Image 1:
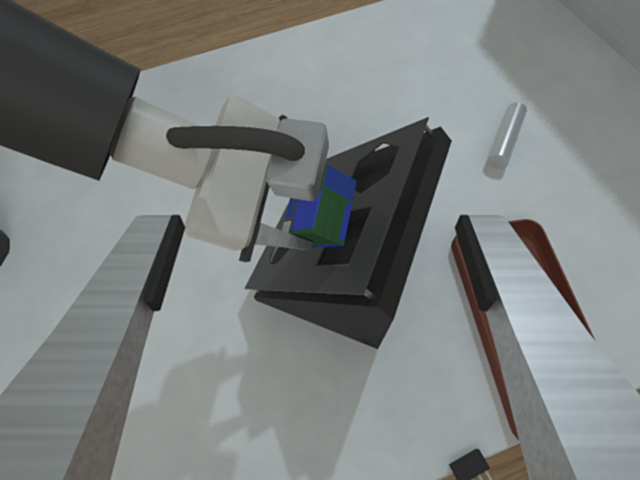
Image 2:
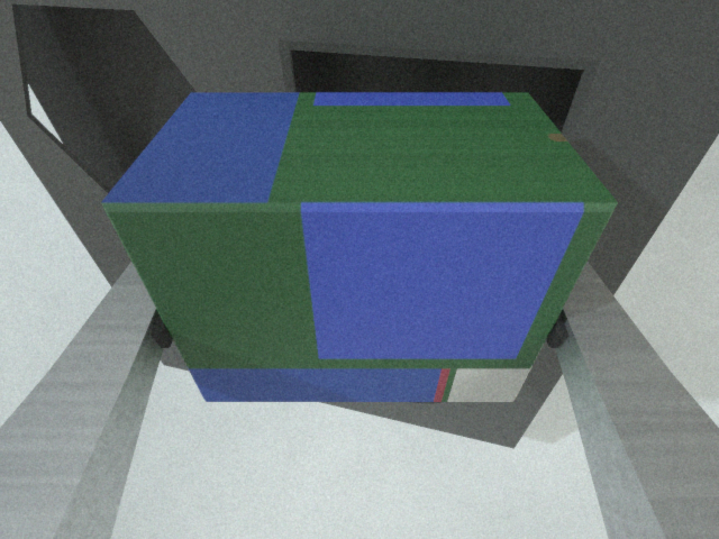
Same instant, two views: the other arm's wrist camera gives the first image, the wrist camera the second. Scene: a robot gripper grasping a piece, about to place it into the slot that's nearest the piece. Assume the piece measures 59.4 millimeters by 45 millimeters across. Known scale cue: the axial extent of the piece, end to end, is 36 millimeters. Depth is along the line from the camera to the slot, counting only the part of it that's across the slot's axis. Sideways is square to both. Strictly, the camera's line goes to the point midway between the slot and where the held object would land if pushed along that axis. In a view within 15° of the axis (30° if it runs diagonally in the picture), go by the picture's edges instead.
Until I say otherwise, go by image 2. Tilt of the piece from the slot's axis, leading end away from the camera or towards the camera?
Away

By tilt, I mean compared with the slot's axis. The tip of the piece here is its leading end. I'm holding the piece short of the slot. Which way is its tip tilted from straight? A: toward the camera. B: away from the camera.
B

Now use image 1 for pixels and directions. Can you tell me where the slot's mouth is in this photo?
[342, 235]

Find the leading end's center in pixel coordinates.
[333, 215]

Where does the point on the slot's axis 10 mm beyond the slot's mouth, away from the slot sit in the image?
[335, 230]

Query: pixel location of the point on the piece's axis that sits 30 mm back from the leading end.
[307, 203]

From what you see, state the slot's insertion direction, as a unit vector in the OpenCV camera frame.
[0.69, 0.53, 0.48]

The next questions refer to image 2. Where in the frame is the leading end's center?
[359, 198]

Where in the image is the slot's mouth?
[416, 161]

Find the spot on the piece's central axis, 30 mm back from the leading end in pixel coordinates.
[359, 301]

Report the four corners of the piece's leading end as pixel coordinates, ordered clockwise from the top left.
[197, 95], [521, 95], [473, 271], [245, 271]

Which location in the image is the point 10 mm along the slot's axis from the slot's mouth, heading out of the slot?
[410, 183]

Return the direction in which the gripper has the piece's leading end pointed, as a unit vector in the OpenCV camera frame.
[0.00, -0.69, 0.73]

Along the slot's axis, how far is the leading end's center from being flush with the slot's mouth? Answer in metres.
0.0186 m

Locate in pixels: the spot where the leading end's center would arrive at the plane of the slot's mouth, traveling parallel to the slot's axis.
[378, 155]

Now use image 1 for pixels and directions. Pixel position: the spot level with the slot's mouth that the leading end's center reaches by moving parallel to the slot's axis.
[346, 227]
